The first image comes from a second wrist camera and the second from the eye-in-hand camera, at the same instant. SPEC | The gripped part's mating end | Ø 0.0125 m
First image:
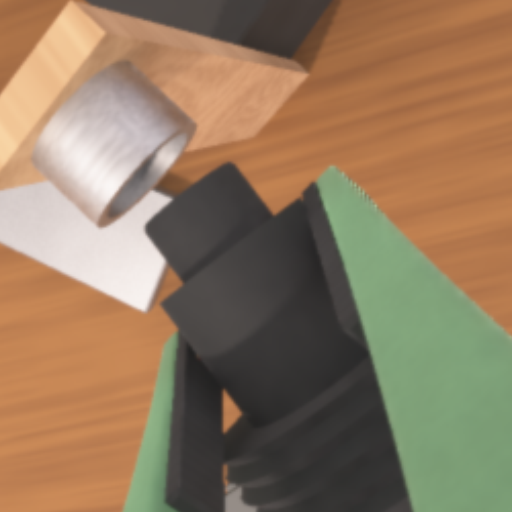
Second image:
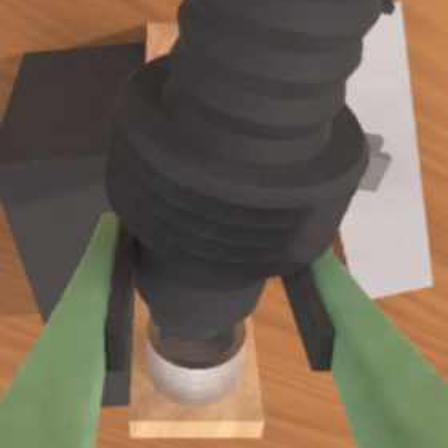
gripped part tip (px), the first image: (187, 194)
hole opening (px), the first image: (147, 176)
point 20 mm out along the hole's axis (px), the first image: (279, 300)
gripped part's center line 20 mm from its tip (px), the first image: (297, 340)
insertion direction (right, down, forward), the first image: [-0.72, -0.69, 0.05]
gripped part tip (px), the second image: (186, 310)
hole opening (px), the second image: (196, 328)
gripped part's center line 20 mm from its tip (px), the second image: (214, 215)
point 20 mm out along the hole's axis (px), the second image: (200, 237)
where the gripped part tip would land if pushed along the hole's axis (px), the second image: (186, 329)
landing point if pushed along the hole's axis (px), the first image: (156, 165)

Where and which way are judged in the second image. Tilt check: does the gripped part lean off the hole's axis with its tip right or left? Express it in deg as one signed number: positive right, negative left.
-10

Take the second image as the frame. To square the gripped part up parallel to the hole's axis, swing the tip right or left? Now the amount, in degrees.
right, 10 degrees
